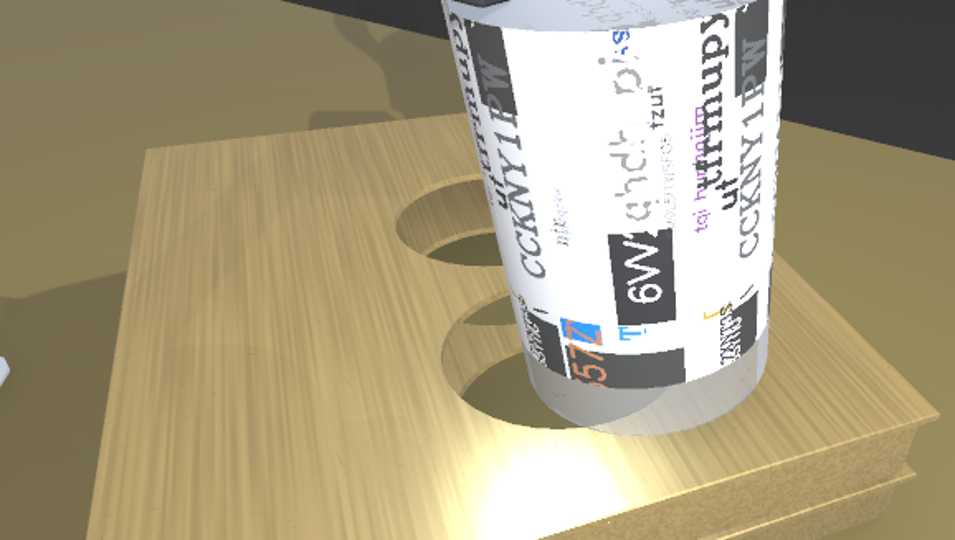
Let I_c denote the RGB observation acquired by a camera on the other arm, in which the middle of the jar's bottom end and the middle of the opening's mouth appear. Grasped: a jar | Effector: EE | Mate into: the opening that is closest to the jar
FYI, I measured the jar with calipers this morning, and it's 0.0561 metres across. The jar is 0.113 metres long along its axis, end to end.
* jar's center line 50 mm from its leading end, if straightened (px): x=655, y=154
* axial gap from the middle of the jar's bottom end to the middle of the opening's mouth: 4 mm
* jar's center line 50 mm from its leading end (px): x=630, y=156
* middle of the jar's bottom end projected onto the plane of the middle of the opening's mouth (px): x=647, y=371
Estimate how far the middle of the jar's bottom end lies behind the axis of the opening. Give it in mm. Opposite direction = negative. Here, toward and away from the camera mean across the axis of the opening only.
-10
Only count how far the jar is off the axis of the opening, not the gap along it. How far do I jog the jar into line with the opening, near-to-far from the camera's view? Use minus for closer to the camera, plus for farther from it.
+10 mm
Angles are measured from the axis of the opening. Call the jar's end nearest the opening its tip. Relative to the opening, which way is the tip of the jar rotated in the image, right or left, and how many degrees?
Right, 5.6 degrees
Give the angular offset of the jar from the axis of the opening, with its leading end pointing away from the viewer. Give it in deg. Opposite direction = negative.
0.8
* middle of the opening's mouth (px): x=564, y=345
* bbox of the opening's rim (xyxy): [441, 279, 684, 429]
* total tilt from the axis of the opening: 5.6°
